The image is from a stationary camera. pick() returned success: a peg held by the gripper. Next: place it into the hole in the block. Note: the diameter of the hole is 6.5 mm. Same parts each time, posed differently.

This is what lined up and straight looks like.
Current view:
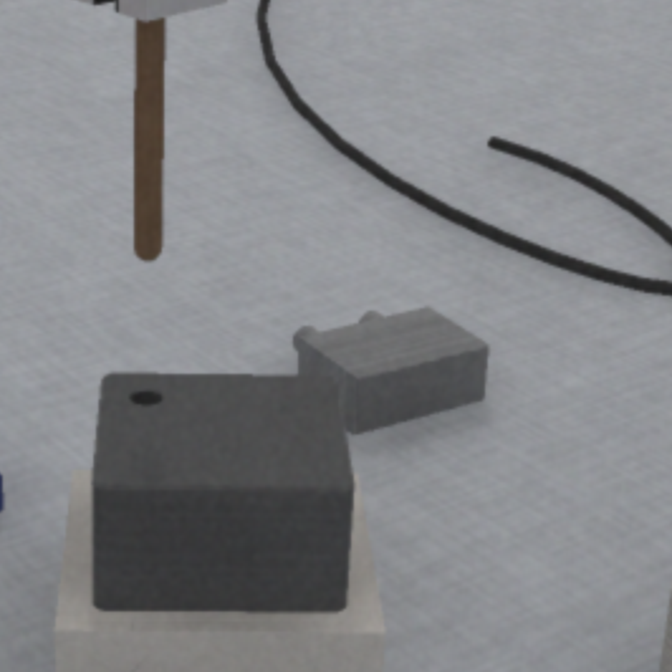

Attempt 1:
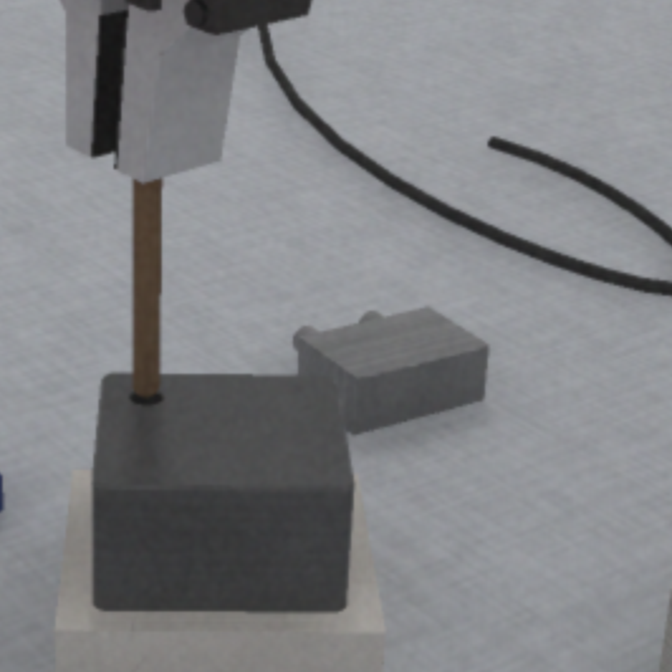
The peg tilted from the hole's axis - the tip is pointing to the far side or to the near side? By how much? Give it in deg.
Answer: 0°
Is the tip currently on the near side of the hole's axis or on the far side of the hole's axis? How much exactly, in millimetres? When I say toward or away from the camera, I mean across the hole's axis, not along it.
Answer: far side, 0.2 mm
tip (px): [145, 395]
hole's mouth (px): [146, 396]

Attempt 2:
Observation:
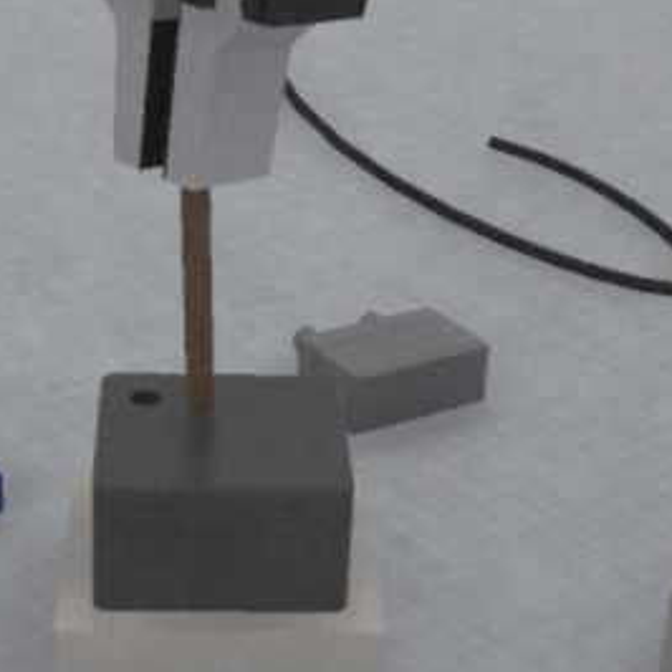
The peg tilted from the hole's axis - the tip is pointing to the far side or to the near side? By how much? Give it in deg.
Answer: far side, 1°
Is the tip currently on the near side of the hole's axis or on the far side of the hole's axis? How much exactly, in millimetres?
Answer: near side, 6.3 mm
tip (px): [200, 411]
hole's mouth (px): [146, 396]

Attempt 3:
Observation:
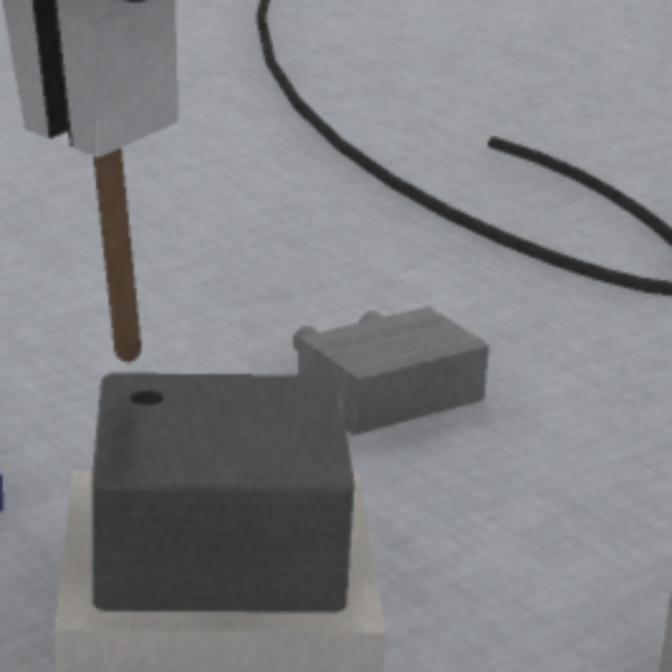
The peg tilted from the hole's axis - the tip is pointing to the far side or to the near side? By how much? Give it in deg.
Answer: far side, 5°
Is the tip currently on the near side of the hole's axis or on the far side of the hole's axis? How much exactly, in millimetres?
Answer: far side, 4.1 mm
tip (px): [129, 360]
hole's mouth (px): [146, 396]

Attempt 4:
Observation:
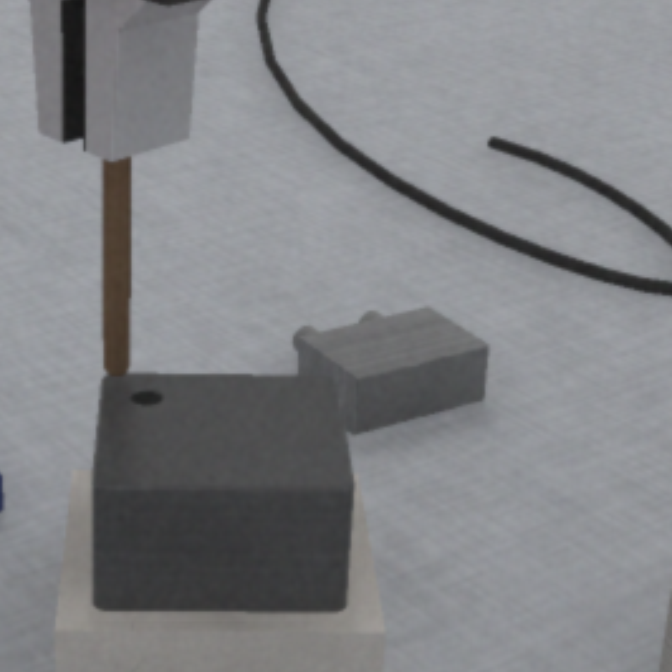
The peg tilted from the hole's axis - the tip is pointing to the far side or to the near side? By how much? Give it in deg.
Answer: 0°
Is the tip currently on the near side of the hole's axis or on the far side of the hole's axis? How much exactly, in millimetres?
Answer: far side, 7.4 mm
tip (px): [116, 375]
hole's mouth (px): [146, 396]

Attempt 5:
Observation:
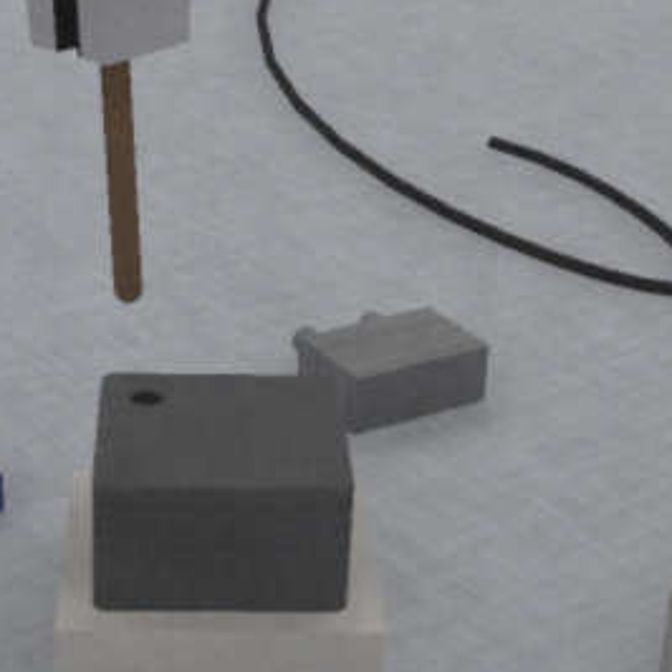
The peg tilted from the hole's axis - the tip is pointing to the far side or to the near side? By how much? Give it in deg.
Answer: near side, 1°
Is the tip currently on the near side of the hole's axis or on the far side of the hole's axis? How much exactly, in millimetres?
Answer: near side, 2.5 mm
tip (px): [129, 301]
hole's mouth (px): [146, 396]

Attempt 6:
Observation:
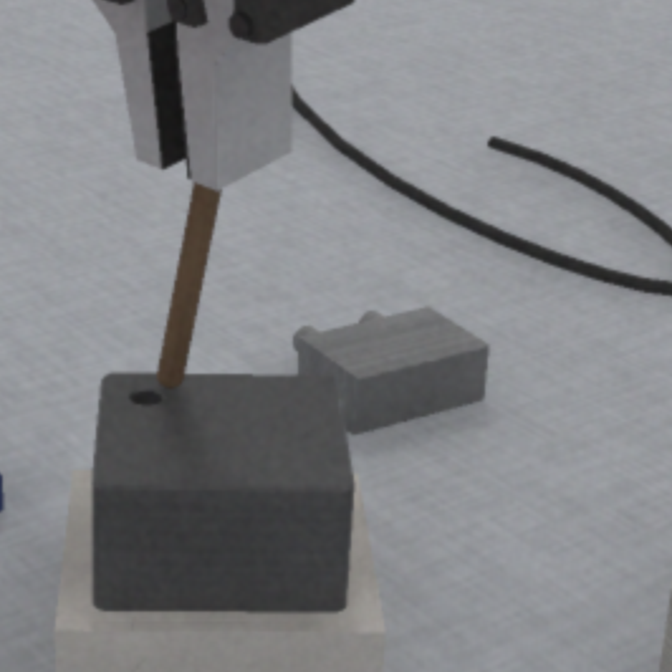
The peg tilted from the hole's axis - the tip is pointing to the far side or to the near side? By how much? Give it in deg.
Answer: far side, 2°
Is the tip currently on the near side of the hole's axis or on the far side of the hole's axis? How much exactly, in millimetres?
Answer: far side, 4.2 mm
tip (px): [168, 386]
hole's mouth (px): [146, 396]
